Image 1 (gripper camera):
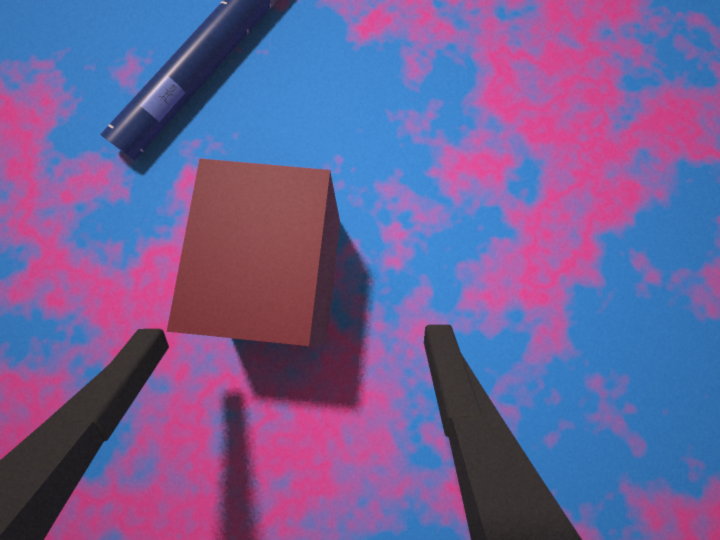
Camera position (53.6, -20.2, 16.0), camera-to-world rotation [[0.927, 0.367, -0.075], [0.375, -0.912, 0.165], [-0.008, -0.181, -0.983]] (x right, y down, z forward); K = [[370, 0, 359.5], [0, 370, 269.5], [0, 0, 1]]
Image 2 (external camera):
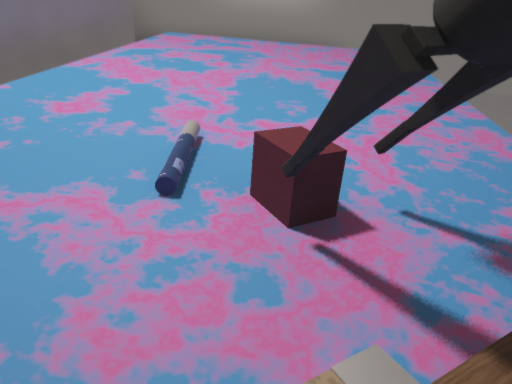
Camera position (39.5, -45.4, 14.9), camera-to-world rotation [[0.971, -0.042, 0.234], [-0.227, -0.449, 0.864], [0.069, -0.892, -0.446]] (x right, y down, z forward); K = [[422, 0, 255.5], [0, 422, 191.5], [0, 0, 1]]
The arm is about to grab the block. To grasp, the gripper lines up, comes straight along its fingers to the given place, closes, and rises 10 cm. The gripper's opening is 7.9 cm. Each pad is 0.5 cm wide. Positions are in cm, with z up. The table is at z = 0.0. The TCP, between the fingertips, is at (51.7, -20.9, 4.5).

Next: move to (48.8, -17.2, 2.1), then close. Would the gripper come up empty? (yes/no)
no
